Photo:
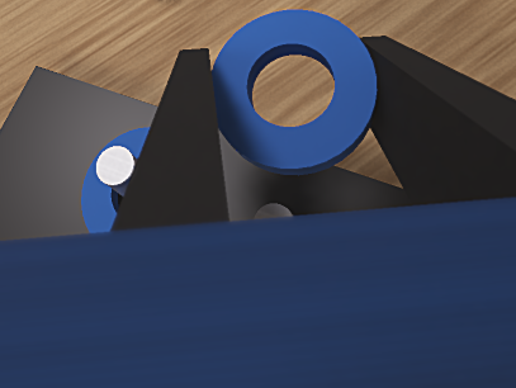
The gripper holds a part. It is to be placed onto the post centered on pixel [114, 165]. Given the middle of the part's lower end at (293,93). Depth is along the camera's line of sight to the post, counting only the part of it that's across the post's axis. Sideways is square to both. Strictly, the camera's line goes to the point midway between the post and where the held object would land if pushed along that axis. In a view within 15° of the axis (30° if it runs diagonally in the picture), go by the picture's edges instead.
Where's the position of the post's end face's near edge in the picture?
(122,182)
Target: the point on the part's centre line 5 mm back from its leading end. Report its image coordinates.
(290,84)
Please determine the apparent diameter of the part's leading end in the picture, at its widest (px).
161 px
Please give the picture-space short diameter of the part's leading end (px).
152 px
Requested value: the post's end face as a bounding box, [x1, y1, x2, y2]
[96, 146, 133, 184]
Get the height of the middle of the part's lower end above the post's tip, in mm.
8 mm
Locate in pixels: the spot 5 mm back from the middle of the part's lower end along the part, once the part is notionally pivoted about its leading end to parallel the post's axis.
(293,84)
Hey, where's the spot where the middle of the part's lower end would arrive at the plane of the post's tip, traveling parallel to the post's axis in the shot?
(294,107)
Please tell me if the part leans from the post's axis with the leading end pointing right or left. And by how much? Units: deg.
Right, 5°
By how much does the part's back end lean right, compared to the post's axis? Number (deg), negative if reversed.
-5
